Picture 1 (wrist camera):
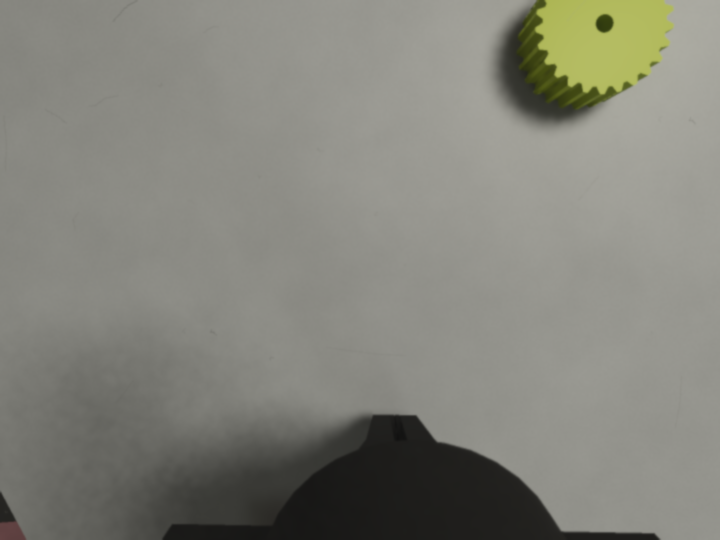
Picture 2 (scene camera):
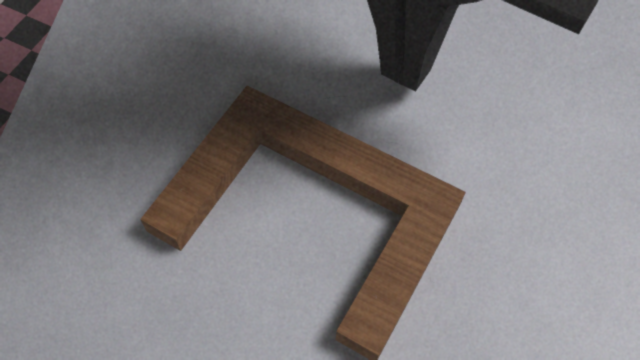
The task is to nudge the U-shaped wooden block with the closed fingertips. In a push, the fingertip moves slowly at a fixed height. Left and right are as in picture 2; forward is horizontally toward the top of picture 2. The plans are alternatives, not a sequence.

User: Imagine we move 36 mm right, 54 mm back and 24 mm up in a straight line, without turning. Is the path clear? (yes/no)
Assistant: yes

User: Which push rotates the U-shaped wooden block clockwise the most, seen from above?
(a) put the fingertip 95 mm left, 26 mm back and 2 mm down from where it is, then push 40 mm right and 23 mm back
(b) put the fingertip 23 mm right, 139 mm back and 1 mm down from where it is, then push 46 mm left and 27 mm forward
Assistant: (b)

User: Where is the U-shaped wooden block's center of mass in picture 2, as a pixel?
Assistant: (317, 194)

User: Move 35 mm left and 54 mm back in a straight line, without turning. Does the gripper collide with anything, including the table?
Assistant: Yes

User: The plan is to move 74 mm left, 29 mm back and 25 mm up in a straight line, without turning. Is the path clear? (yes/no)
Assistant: yes

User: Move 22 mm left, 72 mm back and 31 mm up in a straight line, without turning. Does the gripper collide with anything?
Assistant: No

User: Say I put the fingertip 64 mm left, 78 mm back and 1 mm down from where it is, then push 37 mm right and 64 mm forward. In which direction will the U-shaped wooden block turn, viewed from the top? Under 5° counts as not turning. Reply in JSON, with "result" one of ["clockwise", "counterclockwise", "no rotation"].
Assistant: {"result": "clockwise"}

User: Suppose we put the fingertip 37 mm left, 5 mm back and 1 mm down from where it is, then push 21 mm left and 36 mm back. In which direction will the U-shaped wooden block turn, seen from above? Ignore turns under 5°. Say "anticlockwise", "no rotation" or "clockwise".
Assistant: anticlockwise

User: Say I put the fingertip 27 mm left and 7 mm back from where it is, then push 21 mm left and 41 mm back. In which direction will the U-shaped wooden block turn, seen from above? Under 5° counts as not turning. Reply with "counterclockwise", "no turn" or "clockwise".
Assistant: counterclockwise

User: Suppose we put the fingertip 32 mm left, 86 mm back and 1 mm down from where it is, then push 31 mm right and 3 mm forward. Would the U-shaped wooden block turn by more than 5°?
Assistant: Yes

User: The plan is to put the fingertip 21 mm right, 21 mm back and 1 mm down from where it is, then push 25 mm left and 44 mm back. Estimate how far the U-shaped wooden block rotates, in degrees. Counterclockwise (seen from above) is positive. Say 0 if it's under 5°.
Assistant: -17
